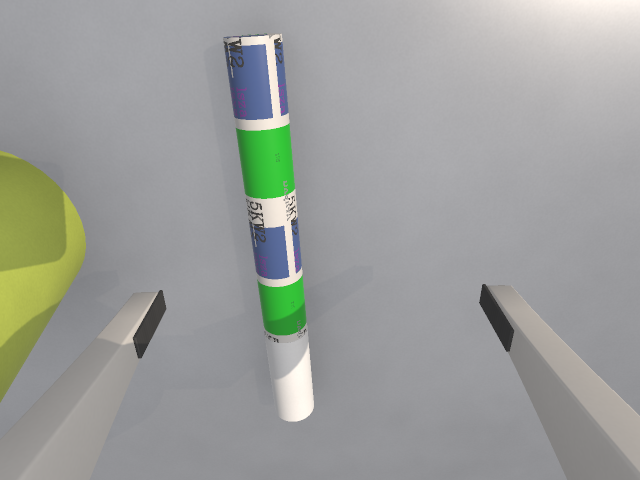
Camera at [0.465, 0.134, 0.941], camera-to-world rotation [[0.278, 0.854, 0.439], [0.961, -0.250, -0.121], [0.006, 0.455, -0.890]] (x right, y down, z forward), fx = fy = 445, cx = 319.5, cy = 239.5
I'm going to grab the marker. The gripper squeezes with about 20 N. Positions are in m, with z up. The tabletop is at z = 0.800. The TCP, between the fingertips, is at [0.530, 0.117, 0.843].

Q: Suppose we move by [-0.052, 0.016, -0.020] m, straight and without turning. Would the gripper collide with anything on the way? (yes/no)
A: no

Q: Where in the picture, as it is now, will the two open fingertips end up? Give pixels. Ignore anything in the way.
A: [157, 73] and [493, 66]

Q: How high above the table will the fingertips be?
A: 0.023 m
